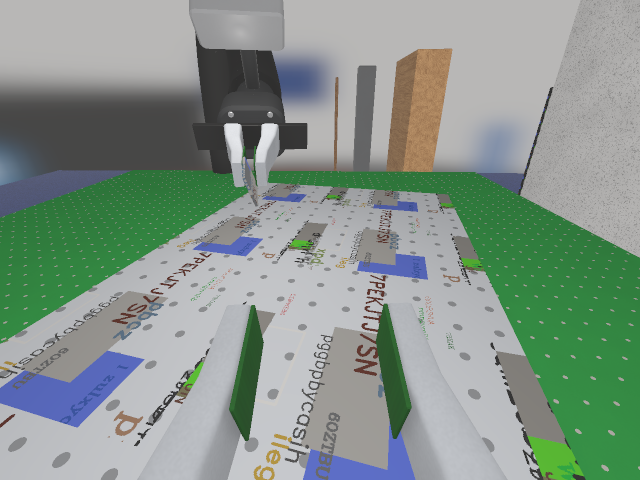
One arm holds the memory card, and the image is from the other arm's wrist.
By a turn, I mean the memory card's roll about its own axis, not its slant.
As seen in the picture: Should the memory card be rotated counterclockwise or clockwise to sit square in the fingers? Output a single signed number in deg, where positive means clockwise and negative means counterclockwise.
16
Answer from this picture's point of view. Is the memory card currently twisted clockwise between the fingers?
No
